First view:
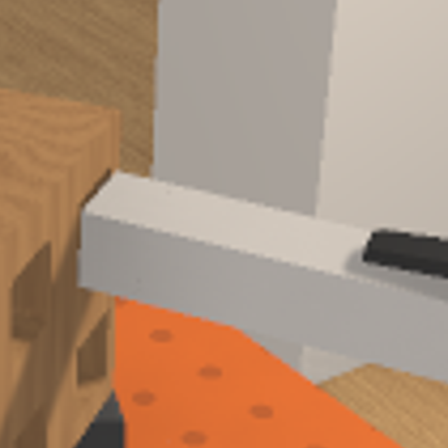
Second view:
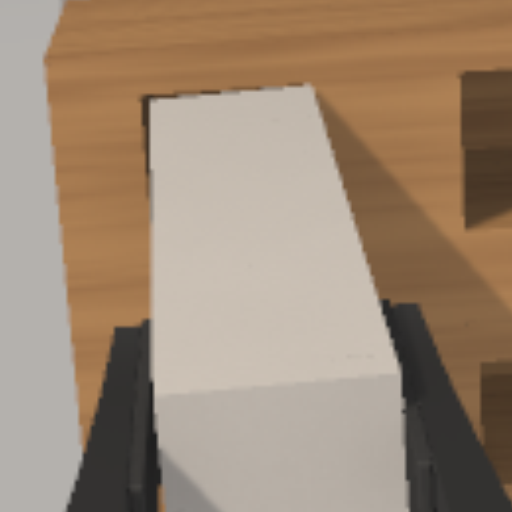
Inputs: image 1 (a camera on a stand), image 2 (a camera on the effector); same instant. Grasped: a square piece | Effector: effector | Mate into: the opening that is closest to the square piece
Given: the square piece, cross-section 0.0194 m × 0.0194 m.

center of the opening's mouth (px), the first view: [94, 222]
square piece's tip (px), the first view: [97, 228]
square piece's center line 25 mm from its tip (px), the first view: [203, 254]
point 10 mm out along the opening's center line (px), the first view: [136, 231]
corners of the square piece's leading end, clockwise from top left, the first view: [116, 171], [113, 244], [78, 286], [81, 211]
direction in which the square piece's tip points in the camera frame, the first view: [-0.89, -0.27, 0.37]
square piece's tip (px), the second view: [237, 169]
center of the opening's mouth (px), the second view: [226, 168]
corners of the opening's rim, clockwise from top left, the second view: [140, 95], [302, 84], [311, 239], [153, 250]
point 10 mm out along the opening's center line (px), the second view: [227, 191]
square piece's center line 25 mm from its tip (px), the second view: [247, 238]
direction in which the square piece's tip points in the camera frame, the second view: [-0.03, -0.35, 0.94]
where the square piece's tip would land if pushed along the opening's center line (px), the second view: [237, 167]
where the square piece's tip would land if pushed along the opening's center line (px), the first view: [94, 227]
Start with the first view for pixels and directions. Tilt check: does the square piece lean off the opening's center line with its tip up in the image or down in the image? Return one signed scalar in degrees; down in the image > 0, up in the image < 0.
-2
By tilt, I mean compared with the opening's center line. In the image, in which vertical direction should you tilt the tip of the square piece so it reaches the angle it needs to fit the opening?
Down
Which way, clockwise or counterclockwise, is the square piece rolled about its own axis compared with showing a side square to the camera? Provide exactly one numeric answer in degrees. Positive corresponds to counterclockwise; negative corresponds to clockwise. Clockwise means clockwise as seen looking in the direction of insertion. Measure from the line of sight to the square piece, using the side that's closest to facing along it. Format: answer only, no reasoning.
+34
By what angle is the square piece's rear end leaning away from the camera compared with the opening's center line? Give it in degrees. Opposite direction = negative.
-1
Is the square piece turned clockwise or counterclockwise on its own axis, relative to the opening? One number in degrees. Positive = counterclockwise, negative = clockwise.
+1
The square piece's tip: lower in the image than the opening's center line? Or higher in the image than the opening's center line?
lower
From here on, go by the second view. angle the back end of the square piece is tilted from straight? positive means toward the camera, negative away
-2°
